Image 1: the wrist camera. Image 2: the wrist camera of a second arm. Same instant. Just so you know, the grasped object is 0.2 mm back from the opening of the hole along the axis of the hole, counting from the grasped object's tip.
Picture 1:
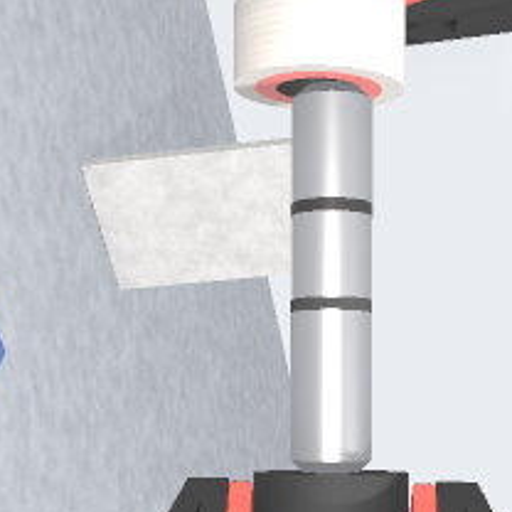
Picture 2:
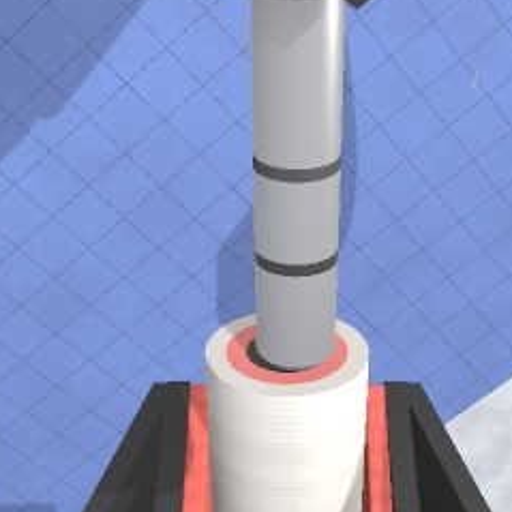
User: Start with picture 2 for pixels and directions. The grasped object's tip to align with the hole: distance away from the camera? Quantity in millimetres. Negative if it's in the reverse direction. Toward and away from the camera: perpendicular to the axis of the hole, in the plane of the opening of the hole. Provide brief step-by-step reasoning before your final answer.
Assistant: Picture 2: tip at (295, 355), hole at (287, 350)
Picture 1: tip at (332, 89), hole at (318, 89)
Let g be the gap along the axis, d the offset away from picture 2's camera, and s the offset to the right in picture 2
s ≈ 0.7 mm
In picture 2 it looks -0.4 mm out along the axis: 0.85 g + 0.53 d = -0.4
In picture 1 it looks 1.1 mm across the axis (right is positive): -1.0 d - 0.01 s = 1.1
Solving: g = 0.2 mm, d = -1.1 mm
Answer: 1.1
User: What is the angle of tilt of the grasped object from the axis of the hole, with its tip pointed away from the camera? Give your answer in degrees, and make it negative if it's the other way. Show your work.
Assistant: Tip at (295, 355)
20 mm back along its center line: (297, 118)
If it were straight, that would be at (296, 117)
The difference has a component of 1.3 px toward the camera
At about 4.85 px/mm, that's 1.3 / 4.85 = 0.3 mm
Its rear end leans asin(0.3 / 20) = 1° that way, so its tip points away from the camera
Answer: 1
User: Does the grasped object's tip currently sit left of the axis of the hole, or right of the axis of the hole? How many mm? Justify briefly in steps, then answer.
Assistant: Tip at (295, 355), hole at (287, 350)
Gap along the axis ≈ 0.2 mm
Pushed straight in, it lands at (295, 357)
Its miss has a component of 8.7 px right
Scale that way ≈ 12.27 px/mm
Offset = 8.7 / 12.27 = 0.7 mm
Answer: 0.7 mm right
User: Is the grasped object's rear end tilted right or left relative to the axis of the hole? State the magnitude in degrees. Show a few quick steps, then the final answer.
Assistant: Tip at (295, 355)
20 mm back along its center line: (297, 118)
If it were straight, that would be at (296, 117)
The difference has a component of 0.1 px right
At about 14.08 px/mm, that's 0.1 / 14.08 = 0.0 mm
Its rear end leans asin(0.0 / 20) = 0° that way
Answer: 0 degrees
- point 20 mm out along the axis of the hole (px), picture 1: (314, 343)
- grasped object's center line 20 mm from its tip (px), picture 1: (331, 345)
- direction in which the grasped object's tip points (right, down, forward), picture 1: [0.00, -1.00, -0.02]
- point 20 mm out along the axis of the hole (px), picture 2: (287, 114)
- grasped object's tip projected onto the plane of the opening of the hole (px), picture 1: (332, 86)
